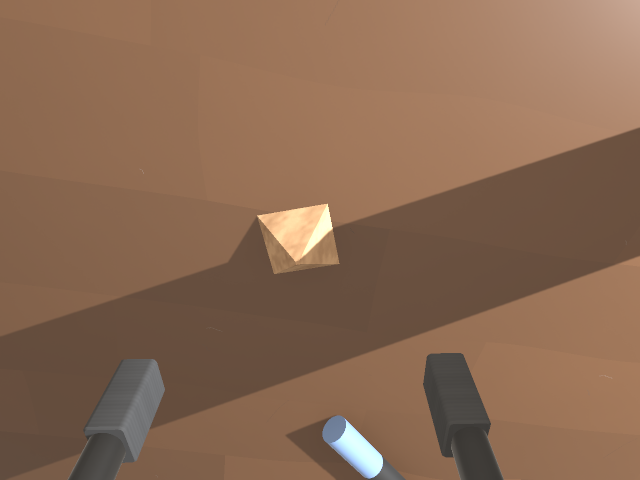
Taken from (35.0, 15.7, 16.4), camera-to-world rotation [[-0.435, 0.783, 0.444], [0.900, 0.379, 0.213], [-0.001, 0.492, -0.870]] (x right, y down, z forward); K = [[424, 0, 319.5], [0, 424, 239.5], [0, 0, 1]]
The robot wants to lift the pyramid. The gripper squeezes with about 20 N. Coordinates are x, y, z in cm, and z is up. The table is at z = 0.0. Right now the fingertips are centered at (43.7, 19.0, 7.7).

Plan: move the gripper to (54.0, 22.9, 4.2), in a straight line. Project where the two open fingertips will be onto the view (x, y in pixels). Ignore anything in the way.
(205, 479) and (359, 477)

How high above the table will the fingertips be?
4.2 cm

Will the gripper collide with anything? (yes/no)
no

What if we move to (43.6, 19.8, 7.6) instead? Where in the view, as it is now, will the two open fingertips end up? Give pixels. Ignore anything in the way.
(187, 379) and (445, 374)

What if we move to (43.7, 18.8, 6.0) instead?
(172, 331) and (407, 326)
